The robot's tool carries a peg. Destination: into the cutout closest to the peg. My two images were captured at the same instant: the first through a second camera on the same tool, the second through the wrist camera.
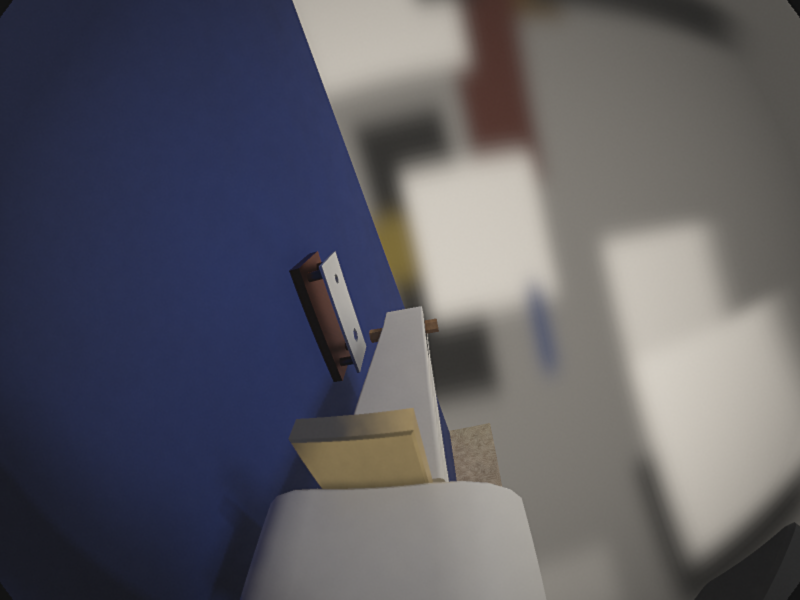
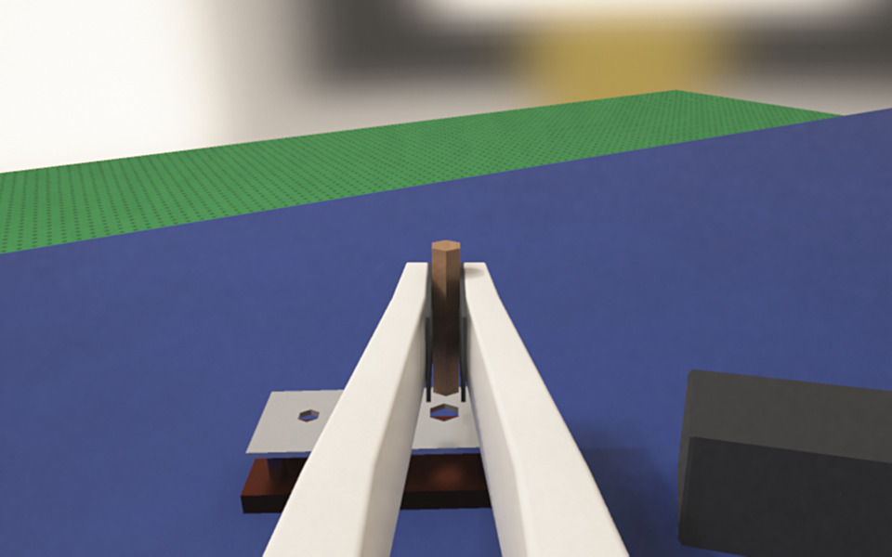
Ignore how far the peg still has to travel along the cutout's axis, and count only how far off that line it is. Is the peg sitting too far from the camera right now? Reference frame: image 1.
No
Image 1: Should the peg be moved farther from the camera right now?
Yes
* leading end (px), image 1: (370, 336)
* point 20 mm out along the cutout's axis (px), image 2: (441, 344)
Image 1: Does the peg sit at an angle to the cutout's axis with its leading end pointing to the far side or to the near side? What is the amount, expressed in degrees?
1.3° to the near side
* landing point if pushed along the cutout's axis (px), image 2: (447, 420)
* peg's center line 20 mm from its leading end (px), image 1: (405, 330)
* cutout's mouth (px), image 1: (355, 334)
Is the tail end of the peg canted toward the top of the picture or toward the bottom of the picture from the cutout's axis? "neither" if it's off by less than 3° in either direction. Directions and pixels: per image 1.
neither
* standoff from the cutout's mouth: 9.5 mm
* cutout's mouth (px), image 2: (444, 412)
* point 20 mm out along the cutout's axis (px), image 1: (389, 328)
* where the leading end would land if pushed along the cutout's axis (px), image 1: (355, 339)
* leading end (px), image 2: (445, 388)
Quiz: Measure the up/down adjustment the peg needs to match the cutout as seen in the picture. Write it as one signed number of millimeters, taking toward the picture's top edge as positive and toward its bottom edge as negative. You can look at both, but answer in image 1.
+2.5 mm
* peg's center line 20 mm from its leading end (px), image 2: (445, 316)
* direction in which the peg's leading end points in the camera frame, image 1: [-0.98, 0.18, 0.10]
